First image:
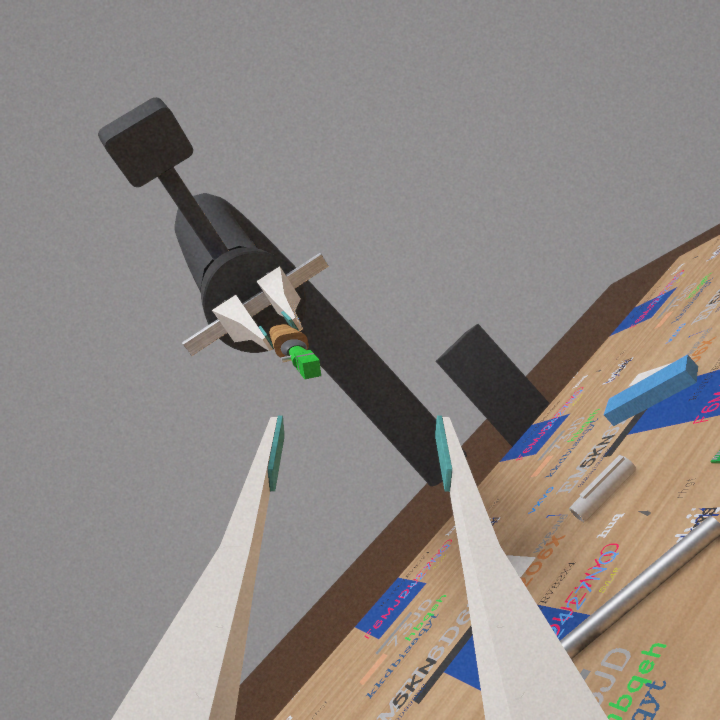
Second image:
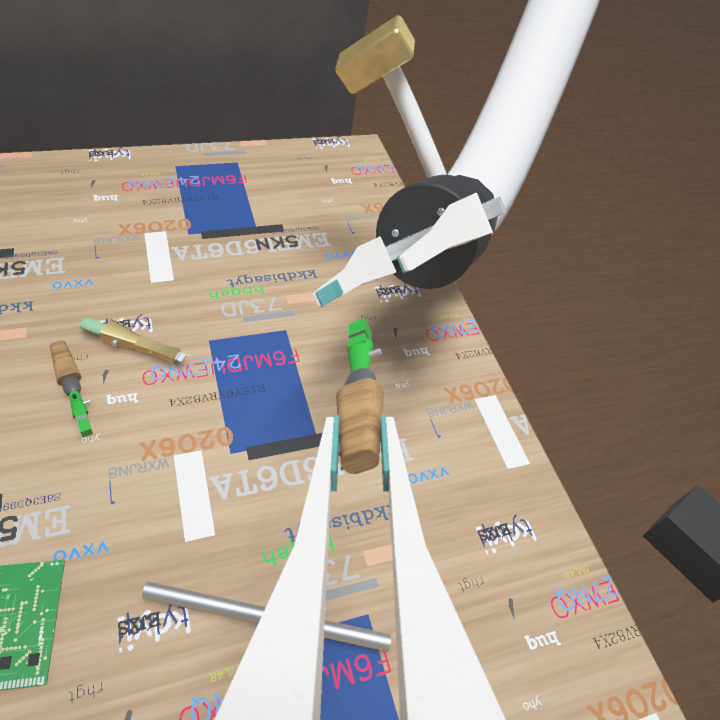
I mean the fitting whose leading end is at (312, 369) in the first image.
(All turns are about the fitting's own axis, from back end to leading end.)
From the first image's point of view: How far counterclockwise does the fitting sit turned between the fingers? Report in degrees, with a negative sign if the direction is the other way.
-24

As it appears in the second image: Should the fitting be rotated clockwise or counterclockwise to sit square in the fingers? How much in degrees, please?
Clockwise, 24 deg
